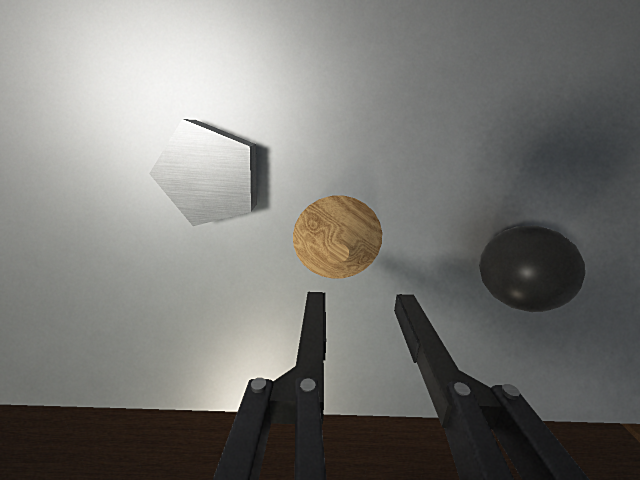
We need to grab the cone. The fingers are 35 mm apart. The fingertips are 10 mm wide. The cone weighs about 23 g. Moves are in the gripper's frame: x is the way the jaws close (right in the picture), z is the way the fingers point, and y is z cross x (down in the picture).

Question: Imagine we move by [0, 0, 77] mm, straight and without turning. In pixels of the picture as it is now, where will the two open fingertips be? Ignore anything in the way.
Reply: [324, 242] and [371, 243]

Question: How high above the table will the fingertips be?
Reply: 8 mm

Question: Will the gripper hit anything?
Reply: Yes.

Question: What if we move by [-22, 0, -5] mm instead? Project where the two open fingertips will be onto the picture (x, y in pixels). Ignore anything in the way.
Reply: [279, 305] and [352, 307]

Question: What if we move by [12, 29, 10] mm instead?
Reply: [345, 334] and [406, 336]
